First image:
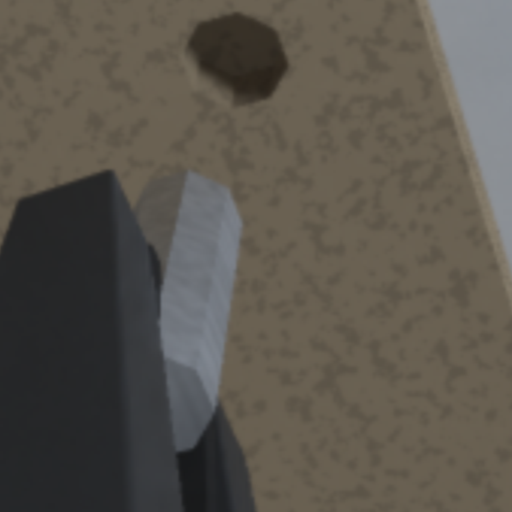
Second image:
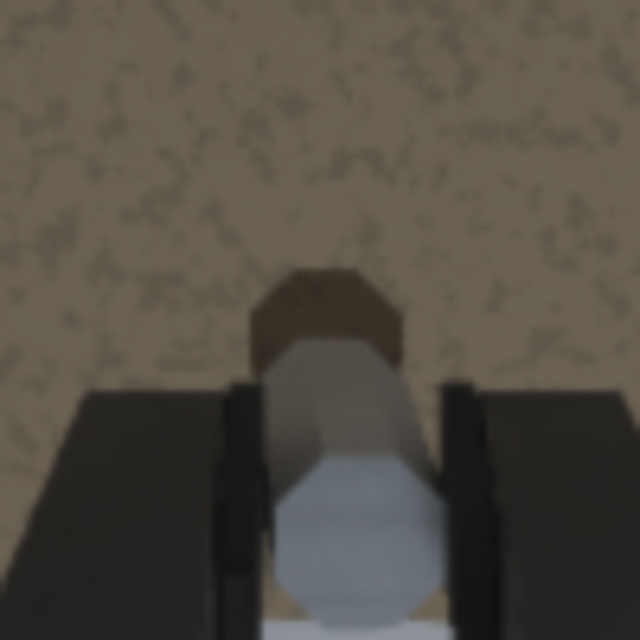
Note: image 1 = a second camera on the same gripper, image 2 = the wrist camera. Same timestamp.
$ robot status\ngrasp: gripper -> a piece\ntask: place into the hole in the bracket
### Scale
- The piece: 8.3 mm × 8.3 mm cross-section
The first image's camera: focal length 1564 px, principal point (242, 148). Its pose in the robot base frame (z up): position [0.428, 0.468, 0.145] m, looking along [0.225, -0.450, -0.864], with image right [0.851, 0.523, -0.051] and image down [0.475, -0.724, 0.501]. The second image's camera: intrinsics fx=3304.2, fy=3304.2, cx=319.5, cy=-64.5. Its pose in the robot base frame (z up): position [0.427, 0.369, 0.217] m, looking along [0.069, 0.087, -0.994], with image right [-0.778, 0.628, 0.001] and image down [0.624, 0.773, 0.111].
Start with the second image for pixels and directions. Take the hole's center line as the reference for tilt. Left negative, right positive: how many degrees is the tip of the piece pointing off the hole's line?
-3°

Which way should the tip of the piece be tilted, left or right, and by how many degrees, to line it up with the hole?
Right, 3 degrees

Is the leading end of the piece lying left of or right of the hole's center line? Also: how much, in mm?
0.2 mm right

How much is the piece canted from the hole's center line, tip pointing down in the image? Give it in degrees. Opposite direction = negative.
0

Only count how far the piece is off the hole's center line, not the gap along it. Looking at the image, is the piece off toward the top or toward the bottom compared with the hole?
It's off toward the top of the image.

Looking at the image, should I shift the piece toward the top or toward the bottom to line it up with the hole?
Shift it toward the bottom of the image.
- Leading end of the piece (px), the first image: (186, 219)
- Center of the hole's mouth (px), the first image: (234, 61)
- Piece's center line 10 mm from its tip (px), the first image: (172, 286)
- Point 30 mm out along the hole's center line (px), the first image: (213, 236)
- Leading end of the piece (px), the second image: (331, 412)
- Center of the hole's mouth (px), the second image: (325, 343)
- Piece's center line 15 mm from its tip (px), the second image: (348, 488)
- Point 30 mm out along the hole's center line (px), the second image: (327, 474)
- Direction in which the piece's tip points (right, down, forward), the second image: [-0.05, -0.11, 0.99]
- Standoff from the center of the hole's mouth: 26.6 mm
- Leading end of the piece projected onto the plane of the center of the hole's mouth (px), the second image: (329, 304)
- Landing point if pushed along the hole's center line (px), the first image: (209, 66)

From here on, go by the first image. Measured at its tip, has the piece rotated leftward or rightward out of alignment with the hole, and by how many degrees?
Rightward, 2°
